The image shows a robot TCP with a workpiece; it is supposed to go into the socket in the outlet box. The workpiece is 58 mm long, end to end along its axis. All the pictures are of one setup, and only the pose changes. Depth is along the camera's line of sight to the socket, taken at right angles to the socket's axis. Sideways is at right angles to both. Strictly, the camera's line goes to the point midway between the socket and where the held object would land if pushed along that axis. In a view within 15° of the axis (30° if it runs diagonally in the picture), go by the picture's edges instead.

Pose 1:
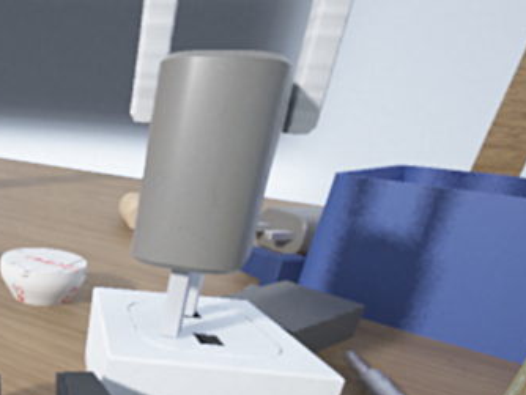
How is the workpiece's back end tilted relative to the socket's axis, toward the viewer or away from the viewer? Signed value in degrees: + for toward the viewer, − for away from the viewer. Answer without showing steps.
0.0

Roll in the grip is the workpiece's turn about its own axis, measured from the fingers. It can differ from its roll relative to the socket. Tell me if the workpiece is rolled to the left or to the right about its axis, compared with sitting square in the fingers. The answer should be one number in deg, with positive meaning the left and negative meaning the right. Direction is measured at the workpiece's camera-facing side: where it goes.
22.5

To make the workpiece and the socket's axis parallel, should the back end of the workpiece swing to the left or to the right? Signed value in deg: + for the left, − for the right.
0.0

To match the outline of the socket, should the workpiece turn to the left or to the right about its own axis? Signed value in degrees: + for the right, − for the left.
22.5

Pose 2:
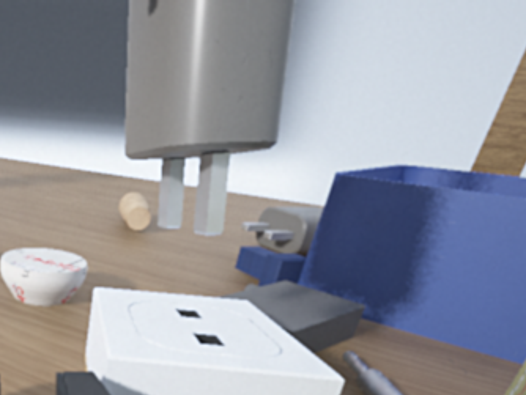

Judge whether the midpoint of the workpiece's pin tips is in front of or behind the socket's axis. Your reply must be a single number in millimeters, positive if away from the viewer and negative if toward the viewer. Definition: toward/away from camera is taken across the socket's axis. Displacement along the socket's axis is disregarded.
0.7

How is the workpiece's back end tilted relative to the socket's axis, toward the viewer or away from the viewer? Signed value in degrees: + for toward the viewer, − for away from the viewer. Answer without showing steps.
-1.3

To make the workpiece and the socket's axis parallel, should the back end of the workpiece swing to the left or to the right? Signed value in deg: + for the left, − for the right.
-6.8

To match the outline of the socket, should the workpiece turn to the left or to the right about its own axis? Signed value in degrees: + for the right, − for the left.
-12.4

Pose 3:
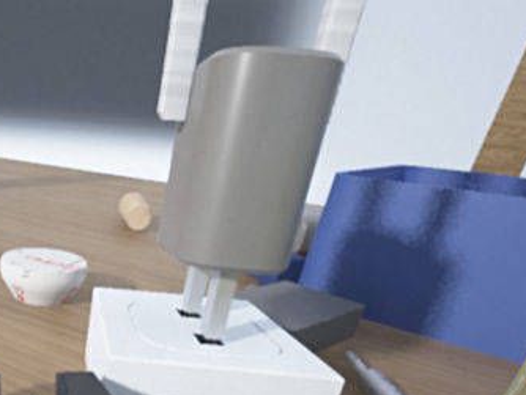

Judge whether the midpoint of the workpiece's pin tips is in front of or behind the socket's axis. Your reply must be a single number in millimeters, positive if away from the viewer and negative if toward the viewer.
-0.5

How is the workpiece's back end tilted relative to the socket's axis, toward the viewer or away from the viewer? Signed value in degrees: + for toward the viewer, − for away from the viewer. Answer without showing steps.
0.0

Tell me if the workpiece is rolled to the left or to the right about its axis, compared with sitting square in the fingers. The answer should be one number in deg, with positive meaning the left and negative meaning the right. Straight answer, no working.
0.0

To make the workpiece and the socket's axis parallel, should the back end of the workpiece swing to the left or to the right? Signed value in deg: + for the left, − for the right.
0.0

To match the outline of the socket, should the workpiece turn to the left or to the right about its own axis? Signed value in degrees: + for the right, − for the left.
0.0

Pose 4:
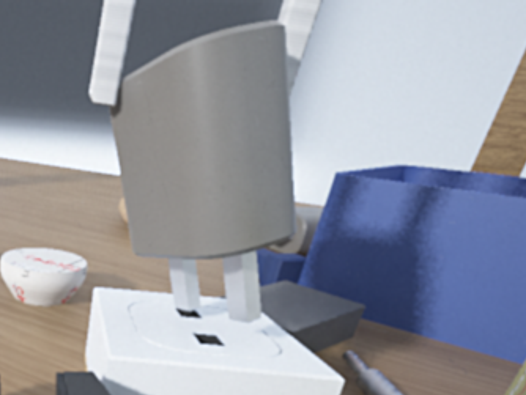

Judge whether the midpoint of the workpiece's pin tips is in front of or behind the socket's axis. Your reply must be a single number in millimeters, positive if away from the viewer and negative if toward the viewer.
-1.4

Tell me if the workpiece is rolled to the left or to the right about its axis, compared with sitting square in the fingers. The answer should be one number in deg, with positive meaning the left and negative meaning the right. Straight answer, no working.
-23.9

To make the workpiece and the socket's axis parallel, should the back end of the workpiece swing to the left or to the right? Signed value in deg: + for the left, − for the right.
-17.8

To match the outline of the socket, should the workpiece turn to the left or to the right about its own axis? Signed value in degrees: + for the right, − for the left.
-23.9

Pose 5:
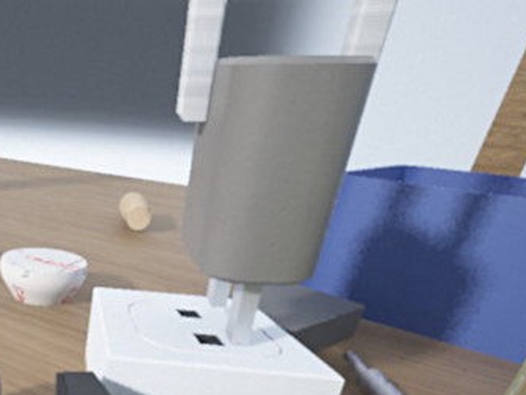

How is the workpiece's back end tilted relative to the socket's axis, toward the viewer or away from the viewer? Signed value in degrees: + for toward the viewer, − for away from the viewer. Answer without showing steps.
8.6

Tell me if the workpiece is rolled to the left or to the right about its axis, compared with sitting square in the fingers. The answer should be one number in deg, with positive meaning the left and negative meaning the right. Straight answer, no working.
0.0

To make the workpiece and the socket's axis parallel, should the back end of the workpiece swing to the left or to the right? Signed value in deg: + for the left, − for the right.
-1.4

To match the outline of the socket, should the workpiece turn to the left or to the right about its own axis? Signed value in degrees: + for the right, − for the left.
1.1

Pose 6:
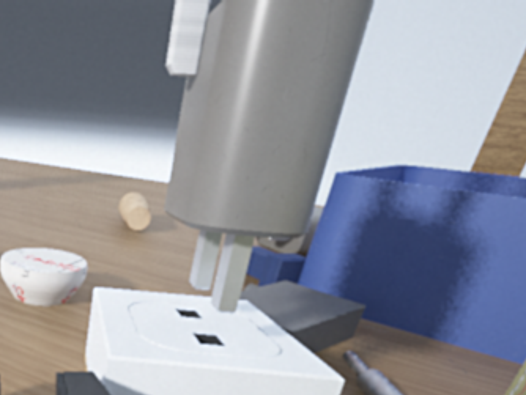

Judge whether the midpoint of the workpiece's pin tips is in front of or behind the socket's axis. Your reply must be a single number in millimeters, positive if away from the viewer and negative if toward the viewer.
-6.2

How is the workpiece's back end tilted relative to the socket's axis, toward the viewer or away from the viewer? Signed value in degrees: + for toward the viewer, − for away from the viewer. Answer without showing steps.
0.0

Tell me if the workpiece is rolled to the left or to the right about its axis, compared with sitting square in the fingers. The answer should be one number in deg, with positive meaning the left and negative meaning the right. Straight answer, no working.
0.0

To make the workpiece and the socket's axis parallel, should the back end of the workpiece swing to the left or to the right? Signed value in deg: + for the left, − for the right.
0.0

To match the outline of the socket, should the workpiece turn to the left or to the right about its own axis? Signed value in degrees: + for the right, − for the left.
0.0

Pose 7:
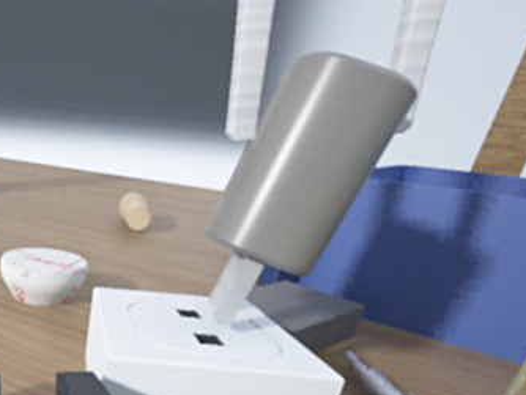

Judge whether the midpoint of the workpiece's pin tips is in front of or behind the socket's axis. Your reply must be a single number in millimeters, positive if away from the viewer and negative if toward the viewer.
8.5

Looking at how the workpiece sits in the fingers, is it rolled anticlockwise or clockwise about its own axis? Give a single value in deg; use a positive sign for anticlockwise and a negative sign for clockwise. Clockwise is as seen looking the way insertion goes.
-11.9

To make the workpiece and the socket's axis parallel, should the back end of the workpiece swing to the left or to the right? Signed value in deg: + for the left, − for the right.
15.0

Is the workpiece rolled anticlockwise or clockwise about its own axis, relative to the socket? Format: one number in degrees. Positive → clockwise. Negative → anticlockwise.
12.1
